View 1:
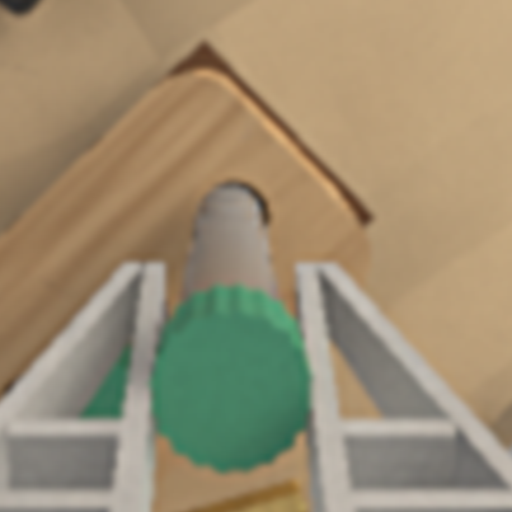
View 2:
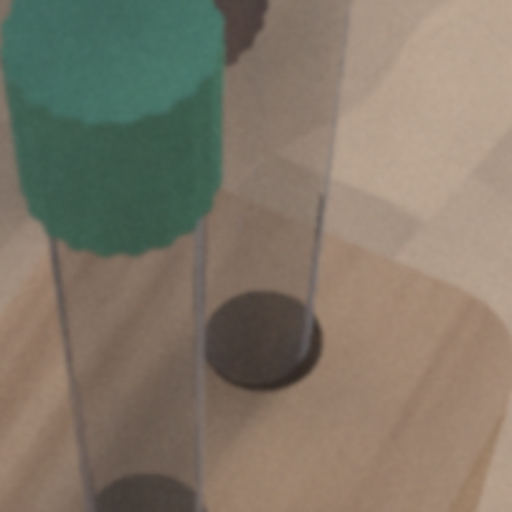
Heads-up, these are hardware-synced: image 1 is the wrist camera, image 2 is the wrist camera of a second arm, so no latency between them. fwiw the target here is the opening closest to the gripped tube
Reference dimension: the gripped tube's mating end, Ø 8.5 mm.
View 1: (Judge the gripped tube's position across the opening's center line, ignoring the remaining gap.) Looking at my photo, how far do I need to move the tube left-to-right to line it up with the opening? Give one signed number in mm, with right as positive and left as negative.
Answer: +0.7 mm
